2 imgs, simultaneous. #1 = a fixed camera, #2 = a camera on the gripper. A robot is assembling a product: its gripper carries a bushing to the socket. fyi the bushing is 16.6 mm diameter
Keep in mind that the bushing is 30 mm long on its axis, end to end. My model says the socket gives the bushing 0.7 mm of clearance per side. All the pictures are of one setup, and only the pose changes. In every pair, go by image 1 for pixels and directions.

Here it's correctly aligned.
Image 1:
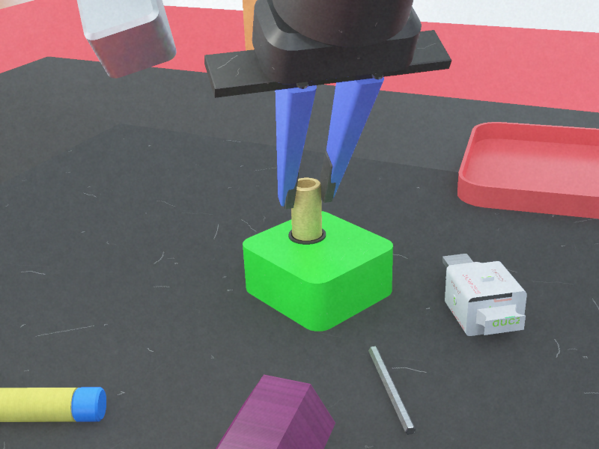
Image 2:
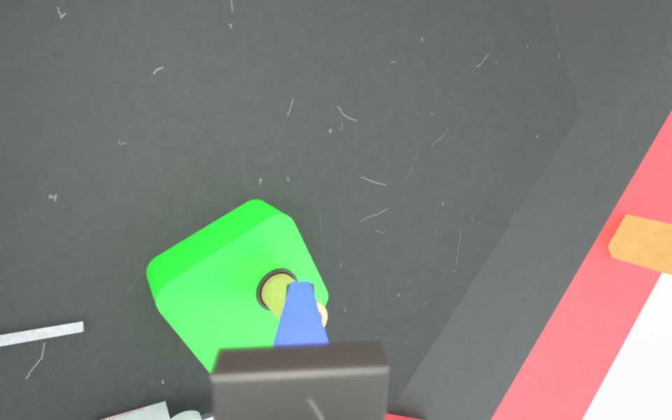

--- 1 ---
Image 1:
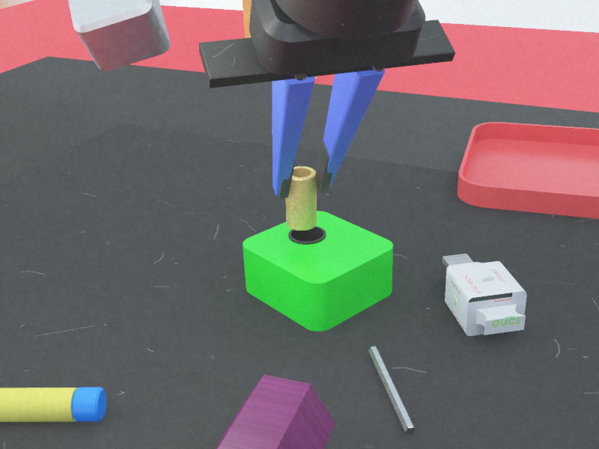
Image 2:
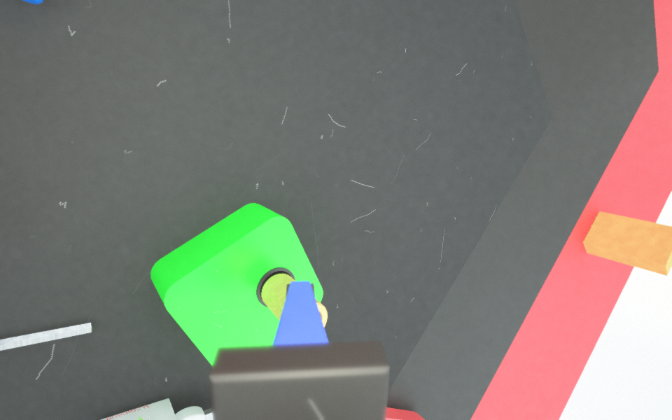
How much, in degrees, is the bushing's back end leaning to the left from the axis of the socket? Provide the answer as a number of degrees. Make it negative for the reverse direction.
-1

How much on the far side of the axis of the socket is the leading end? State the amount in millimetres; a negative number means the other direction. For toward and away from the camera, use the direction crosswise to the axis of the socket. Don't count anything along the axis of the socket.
-5

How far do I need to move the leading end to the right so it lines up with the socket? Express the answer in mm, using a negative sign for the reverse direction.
3

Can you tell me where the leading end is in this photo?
(301, 223)

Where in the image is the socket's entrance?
(307, 233)

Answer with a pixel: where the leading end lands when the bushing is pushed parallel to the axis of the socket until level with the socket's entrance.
(302, 238)

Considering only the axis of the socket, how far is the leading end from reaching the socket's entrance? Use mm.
9 mm
